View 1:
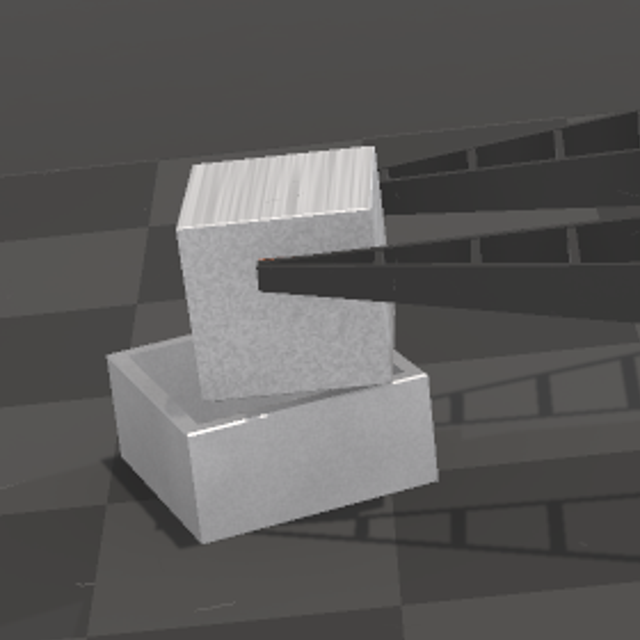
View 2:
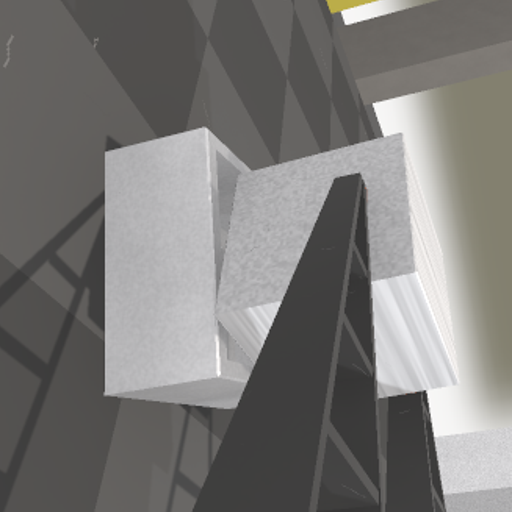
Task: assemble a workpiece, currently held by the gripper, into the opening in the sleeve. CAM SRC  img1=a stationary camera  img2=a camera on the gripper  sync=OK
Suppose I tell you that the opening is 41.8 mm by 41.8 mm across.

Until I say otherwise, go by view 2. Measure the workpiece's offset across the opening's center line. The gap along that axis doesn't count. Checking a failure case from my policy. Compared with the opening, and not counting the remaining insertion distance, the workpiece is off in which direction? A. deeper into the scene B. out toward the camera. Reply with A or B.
B
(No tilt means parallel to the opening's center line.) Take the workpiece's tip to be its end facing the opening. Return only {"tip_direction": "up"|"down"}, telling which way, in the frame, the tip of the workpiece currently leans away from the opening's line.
{"tip_direction": "down"}
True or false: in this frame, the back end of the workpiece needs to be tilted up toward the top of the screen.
False
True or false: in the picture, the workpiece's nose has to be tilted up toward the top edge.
True
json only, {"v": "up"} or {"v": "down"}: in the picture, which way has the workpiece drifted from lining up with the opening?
{"v": "down"}
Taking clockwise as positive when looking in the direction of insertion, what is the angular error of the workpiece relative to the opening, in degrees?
24°
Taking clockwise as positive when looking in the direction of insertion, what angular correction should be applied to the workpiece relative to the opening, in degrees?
-24°
